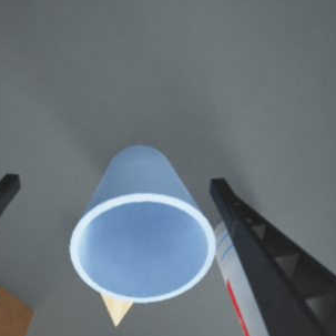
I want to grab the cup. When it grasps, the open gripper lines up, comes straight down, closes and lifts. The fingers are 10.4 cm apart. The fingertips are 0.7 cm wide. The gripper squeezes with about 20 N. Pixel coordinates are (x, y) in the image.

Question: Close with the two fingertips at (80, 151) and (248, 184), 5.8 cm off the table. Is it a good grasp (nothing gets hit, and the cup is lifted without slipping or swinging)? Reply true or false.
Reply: false
